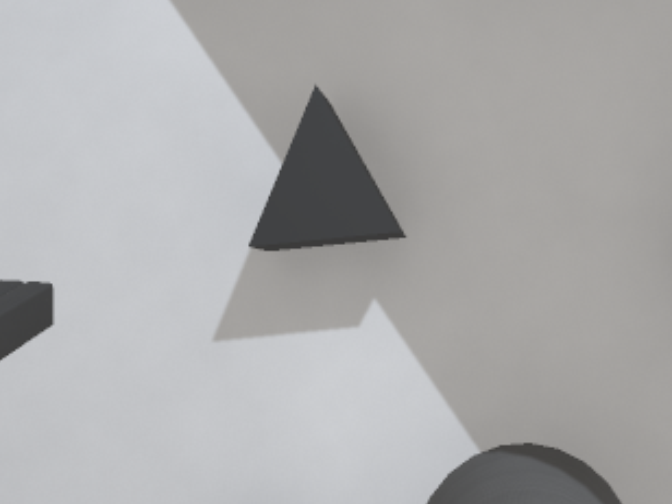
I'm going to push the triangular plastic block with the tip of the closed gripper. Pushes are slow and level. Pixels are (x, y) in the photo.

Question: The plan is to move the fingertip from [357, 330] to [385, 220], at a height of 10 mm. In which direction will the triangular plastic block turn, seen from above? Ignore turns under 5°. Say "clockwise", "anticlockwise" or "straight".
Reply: anticlockwise
